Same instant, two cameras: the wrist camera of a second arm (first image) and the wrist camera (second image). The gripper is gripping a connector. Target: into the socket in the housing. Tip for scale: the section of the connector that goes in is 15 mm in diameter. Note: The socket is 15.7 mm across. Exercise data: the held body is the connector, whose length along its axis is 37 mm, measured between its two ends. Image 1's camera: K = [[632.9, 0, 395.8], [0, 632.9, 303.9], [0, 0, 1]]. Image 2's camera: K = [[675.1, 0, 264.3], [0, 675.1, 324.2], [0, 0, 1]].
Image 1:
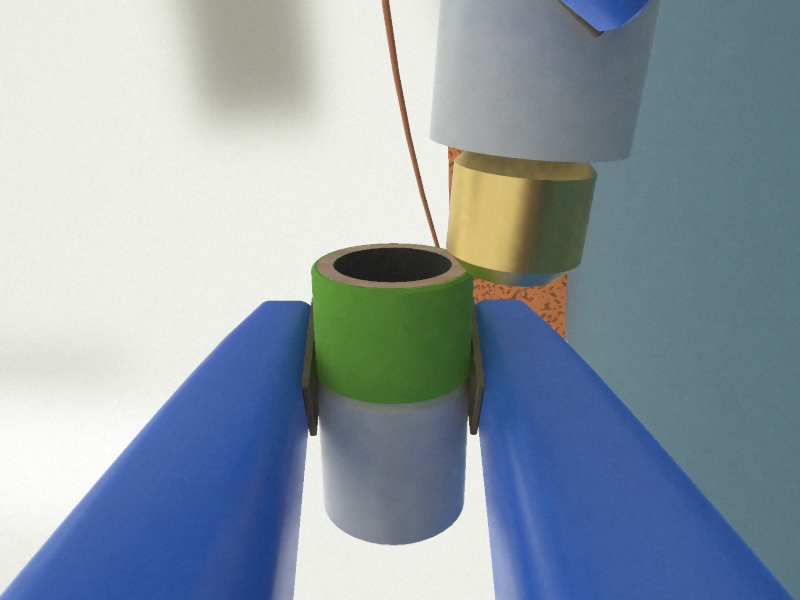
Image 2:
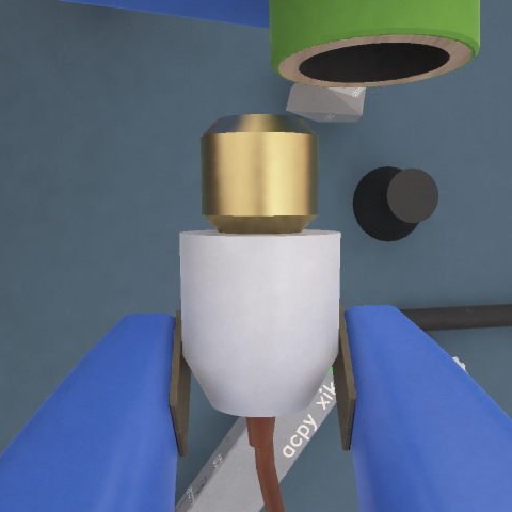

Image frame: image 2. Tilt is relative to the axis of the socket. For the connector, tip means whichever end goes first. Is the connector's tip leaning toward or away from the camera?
It's leaning toward the camera.
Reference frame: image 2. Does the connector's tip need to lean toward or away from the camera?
It needs to lean away from the camera.
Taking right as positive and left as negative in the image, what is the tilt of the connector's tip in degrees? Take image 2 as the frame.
2.1°
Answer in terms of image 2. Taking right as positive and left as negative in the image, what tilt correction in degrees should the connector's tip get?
-2.1°
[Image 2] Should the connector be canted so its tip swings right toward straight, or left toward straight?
Left
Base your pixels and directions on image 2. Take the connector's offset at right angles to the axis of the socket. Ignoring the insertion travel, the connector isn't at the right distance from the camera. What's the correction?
Bring it closer to the camera.
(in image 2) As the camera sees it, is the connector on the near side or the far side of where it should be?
the far side
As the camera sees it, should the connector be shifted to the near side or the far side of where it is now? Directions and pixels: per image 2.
the near side
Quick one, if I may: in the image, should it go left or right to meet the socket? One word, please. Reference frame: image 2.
right
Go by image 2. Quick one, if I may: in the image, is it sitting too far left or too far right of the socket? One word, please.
left
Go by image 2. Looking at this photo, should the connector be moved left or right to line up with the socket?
It should be moved right.
